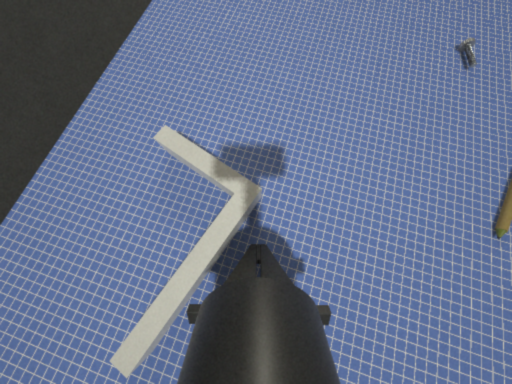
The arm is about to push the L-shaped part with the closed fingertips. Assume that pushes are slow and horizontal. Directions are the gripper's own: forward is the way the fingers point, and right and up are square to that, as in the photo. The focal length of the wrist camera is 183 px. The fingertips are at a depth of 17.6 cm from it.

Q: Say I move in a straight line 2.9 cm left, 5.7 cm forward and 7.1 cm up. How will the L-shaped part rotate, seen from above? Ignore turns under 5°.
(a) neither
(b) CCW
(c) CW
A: b
